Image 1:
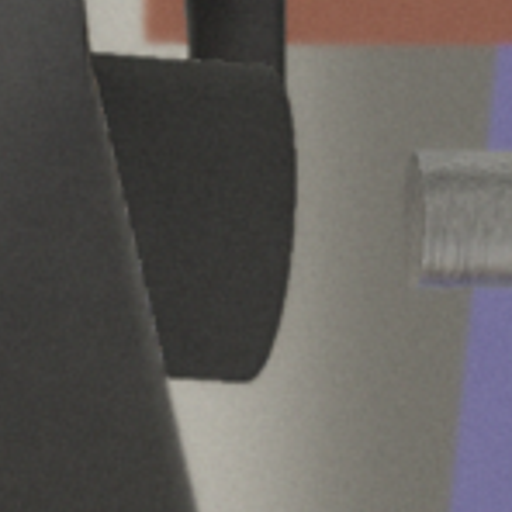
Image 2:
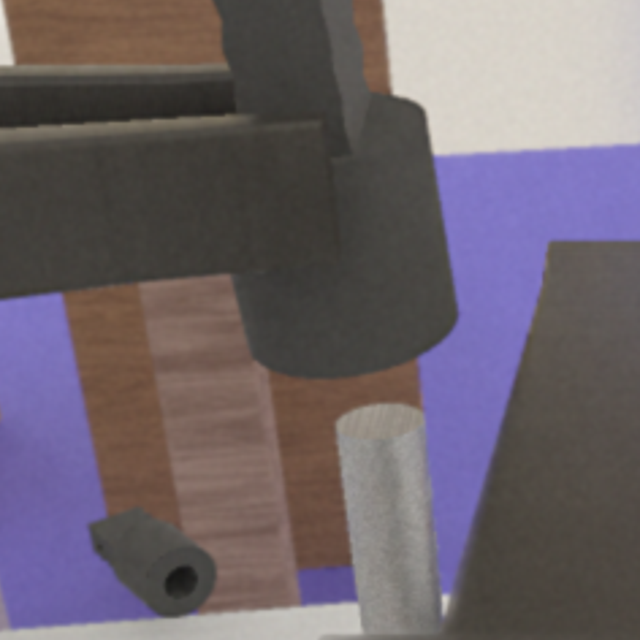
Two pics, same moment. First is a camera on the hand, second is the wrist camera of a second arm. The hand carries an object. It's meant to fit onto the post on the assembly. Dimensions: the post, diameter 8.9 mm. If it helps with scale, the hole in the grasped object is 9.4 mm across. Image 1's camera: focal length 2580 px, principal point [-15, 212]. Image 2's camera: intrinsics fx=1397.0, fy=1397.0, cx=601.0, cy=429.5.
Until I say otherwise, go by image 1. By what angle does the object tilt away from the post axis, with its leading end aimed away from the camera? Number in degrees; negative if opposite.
+7
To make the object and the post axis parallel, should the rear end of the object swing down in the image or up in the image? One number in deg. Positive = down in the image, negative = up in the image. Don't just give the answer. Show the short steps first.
Leading end at [259, 225]
10 mm back along its center line: [105, 213]
If it were straight, that would be at [102, 225]
The difference has a component of 11.4 px up in the image
At about 15.7 px/mm, that's 11.4 / 15.7 = 0.7 mm
Its rear end leans asin(0.7 / 10) = 4° that way, so its leading end points down in the image
Final answer: +4
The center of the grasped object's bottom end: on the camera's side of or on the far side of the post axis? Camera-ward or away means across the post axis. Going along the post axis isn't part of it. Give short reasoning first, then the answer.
Image 1: leading end at [259, 225], post at [413, 219]
Image 2: leading end at [354, 328], post at [380, 421]
Let g be the gap along the axis, d the offset away from image 1's camera, and s the offset downward in image 1
s ≈ 0.3 mm
In image 1 it looks 9.7 mm out along the axis: 0.99 g + 0.16 d = 9.7
In image 2 it looks -1.5 mm across the axis (right is positive): 0.92 d - 0.39 s = -1.5
Solving: g = 10.0 mm, d = -1.5 mm
Final answer: camera's side
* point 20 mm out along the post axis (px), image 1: [103, 219]
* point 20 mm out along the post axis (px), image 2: [358, 227]
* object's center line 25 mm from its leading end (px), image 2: [302, 76]
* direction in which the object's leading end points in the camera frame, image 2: [0.09, 0.85, 0.52]
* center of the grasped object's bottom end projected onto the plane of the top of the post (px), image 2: [365, 423]
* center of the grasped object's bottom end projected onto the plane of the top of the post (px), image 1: [417, 225]
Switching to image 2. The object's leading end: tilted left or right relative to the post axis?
right
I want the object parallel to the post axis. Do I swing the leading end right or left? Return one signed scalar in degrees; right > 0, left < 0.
-4
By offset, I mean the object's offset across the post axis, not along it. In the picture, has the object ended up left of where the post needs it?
Yes
